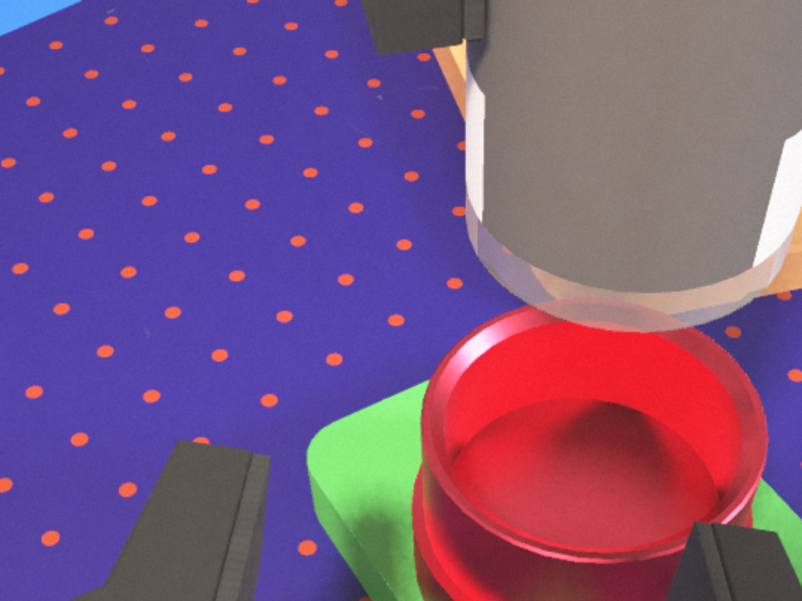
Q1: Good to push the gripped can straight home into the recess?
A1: Yes. It's lined up and straight, so push it straight in.
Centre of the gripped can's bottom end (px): [625, 229]
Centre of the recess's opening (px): [593, 418]
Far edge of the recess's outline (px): [608, 313]
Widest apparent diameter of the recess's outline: 301 px
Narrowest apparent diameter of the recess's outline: 227 px
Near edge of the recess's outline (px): [576, 538]
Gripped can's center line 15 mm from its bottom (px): [640, 125]
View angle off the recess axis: 42 degrees
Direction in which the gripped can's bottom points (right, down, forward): [-0.01, 0.57, 0.82]
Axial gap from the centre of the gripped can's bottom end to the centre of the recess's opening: 37.0 mm
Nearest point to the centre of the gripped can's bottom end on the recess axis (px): [621, 222]
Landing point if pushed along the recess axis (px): [597, 425]
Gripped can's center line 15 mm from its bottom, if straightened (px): [640, 125]
